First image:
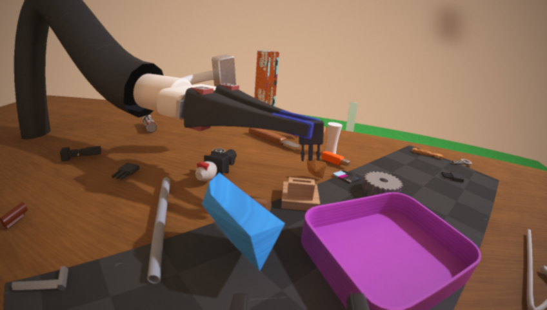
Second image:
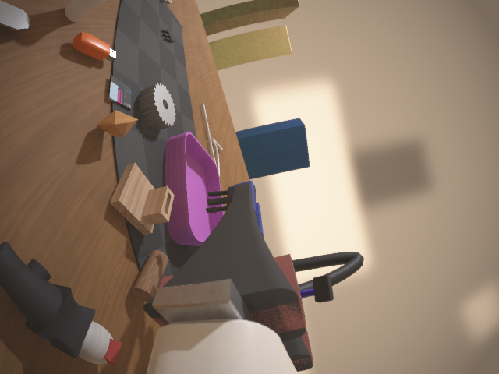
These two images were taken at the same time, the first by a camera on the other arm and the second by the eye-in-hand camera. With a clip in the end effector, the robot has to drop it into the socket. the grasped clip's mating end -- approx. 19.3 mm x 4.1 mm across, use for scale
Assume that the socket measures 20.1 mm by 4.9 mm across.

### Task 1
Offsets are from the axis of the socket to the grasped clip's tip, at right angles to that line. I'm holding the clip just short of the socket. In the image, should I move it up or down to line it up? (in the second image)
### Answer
up
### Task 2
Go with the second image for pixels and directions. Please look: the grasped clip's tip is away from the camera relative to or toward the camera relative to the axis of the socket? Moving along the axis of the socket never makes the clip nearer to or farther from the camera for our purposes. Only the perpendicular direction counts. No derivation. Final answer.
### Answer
Away
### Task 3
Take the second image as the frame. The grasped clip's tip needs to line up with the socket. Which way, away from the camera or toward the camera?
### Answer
Toward
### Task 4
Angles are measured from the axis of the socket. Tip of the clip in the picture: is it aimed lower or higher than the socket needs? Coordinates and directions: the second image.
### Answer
higher
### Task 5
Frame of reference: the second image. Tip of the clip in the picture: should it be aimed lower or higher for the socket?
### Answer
lower
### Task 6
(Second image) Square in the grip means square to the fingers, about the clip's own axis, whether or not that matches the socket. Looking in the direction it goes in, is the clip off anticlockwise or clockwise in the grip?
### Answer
anticlockwise
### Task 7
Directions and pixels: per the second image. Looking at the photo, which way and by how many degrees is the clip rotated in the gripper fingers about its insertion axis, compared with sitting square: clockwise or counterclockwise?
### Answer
counterclockwise, 27°
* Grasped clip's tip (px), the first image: [310, 160]
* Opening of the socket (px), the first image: [301, 181]
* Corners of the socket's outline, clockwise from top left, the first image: [292, 179], [311, 180], [311, 183], [292, 181]
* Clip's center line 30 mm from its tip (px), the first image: [311, 131]
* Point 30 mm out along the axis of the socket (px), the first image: [305, 155]
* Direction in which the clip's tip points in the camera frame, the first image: [0.02, 0.92, 0.39]
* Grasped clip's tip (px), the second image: [207, 202]
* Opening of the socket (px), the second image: [167, 203]
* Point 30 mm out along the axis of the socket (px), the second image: [200, 196]
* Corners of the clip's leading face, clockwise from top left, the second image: [208, 192], [209, 195], [207, 212], [205, 210]
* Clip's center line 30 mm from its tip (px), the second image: [243, 198]
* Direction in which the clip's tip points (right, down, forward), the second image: [-0.98, 0.12, 0.17]
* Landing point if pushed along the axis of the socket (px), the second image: [176, 208]
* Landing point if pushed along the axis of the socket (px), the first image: [306, 187]
